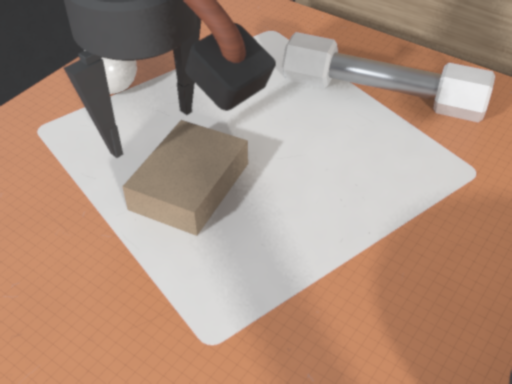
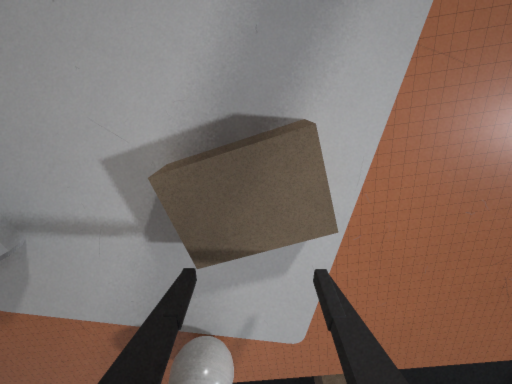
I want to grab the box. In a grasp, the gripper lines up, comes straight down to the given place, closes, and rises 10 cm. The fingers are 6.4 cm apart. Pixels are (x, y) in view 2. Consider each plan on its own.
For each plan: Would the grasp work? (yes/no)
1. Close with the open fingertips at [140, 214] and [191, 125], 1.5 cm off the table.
no
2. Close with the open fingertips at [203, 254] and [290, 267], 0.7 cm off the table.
no
